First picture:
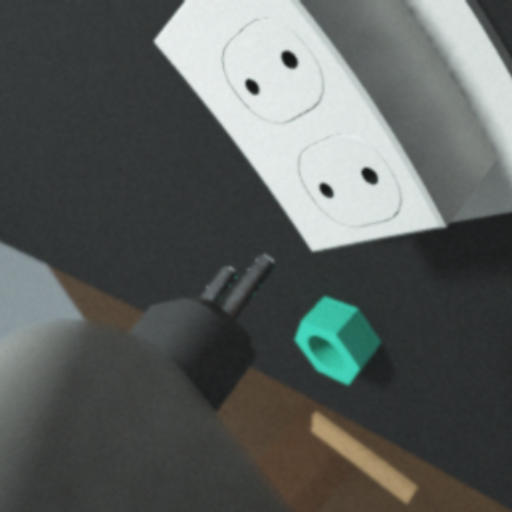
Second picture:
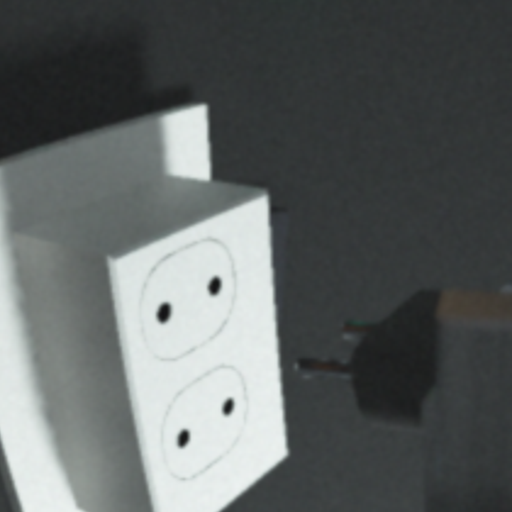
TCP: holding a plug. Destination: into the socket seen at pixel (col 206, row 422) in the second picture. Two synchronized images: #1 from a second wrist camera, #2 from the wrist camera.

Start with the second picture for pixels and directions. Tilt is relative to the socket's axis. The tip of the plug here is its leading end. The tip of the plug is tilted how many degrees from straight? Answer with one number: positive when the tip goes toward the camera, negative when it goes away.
-5°
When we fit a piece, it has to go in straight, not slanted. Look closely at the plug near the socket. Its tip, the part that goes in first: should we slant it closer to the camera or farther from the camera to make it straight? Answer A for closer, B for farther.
A
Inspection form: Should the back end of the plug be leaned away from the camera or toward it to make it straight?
The back end should be leaned 5° away from the camera.
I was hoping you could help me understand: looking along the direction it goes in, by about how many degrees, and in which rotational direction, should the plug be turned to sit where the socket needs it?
3° clockwise
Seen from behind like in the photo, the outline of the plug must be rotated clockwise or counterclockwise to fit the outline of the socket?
clockwise
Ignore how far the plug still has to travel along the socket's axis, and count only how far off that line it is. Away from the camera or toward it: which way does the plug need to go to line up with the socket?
away
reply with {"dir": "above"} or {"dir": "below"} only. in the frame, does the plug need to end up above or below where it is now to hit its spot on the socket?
{"dir": "below"}
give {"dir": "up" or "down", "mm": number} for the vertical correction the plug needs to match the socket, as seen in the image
{"dir": "down", "mm": 26.8}
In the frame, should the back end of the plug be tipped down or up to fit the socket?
down
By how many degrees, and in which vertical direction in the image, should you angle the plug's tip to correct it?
8° up
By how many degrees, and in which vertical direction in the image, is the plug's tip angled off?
8° down
